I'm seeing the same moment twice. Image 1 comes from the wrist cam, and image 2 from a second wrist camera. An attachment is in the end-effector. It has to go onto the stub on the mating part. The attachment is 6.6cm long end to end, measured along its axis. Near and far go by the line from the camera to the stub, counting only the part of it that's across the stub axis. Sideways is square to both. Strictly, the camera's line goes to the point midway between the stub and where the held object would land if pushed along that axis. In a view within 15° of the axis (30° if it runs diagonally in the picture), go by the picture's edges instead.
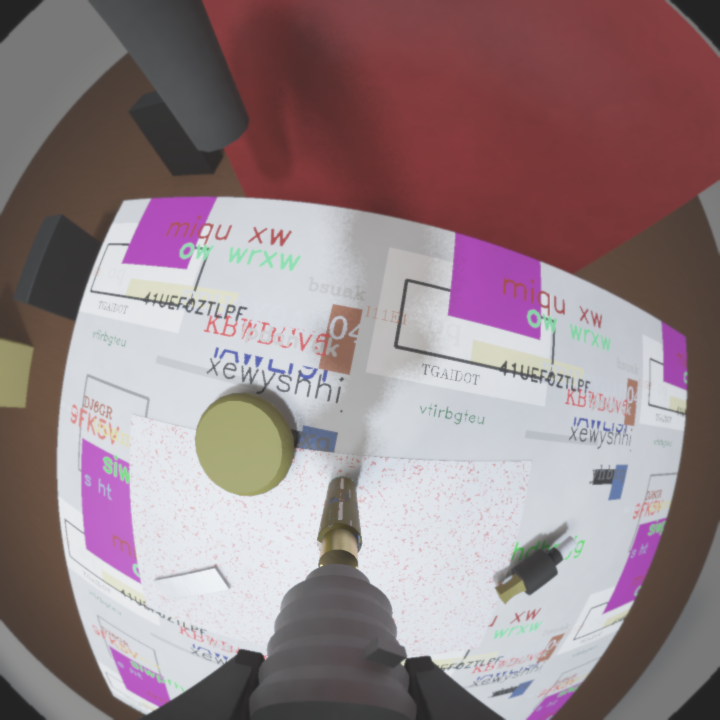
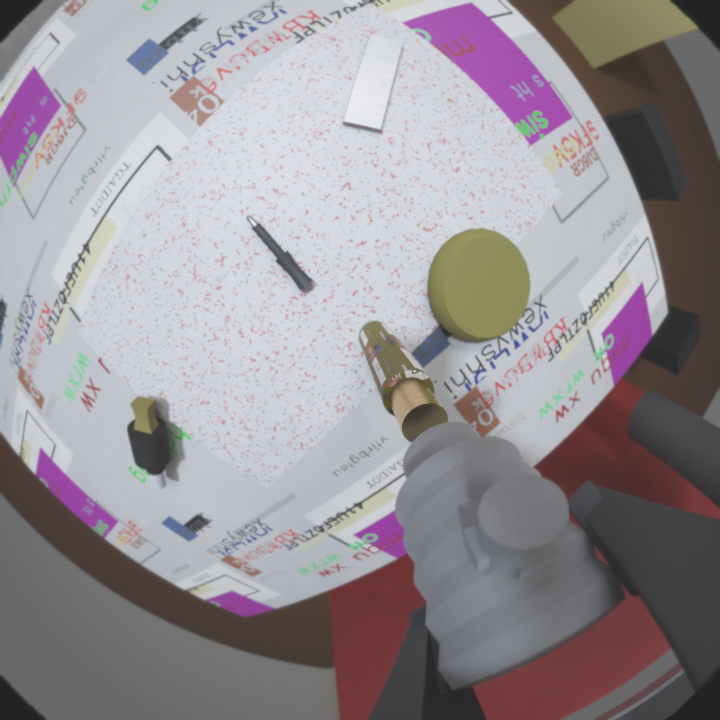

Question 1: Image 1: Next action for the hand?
It's lined up and straight, so push it straight on.
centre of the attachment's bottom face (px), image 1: (337,589)
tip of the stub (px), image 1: (338,565)
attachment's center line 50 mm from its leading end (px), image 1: (333,686)
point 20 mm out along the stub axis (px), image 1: (337,590)
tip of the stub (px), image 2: (425,424)
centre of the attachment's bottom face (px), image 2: (443,456)
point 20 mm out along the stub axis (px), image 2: (443,457)
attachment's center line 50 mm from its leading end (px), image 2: (514,592)
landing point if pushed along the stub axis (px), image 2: (425,424)
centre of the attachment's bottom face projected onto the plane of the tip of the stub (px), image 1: (338,565)
